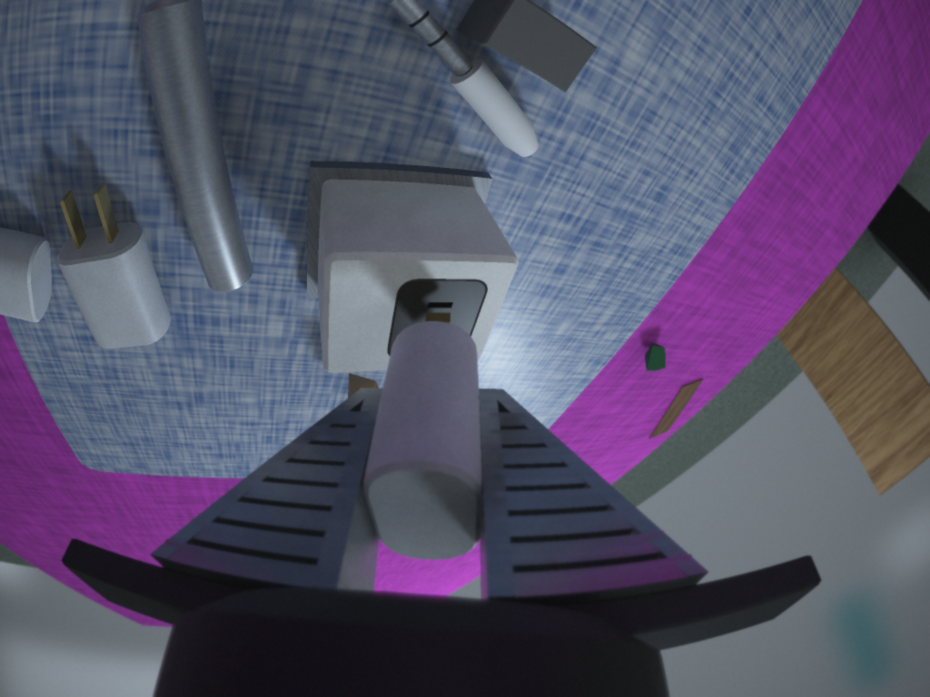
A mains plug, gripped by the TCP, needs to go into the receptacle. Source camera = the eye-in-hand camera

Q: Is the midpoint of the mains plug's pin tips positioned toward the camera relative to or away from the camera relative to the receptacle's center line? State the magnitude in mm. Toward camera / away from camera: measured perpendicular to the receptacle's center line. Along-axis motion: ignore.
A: 0.0 mm
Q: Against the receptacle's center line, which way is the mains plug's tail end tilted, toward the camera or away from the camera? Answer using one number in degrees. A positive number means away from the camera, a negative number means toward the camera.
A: -17
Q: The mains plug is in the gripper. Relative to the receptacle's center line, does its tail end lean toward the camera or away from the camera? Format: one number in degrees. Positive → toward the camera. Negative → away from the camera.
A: 17
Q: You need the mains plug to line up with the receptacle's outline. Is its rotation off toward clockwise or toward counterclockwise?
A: It's off toward counterclockwise.
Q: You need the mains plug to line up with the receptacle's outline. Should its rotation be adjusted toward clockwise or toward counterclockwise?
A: It should be adjusted toward clockwise.
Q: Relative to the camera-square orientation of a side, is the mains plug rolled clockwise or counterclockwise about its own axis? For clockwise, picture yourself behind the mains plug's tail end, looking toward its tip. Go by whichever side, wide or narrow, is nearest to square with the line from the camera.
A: Counterclockwise
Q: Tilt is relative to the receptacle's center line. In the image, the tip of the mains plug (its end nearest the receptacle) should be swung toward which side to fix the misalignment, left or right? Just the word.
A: left
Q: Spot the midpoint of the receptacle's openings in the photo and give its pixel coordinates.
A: (435, 321)
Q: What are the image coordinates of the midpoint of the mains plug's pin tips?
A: (439, 334)
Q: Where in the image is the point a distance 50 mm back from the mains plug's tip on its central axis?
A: (427, 488)
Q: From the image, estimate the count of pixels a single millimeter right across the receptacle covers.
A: 3.6
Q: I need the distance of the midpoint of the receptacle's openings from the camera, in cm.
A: 12.0 cm
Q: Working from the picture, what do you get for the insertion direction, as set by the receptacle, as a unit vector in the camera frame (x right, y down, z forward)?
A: [-0.27, -0.75, 0.61]
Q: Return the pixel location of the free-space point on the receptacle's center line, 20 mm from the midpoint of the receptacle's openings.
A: (454, 378)
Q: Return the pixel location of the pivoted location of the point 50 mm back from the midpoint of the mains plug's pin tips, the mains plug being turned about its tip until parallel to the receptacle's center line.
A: (497, 508)
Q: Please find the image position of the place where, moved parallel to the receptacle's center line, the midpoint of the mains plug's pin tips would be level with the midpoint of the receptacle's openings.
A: (435, 321)
